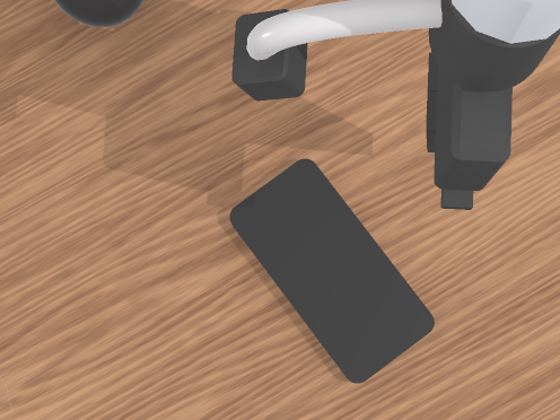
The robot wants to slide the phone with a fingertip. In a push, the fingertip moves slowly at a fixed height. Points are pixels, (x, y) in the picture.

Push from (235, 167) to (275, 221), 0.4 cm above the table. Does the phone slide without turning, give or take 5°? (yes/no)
yes
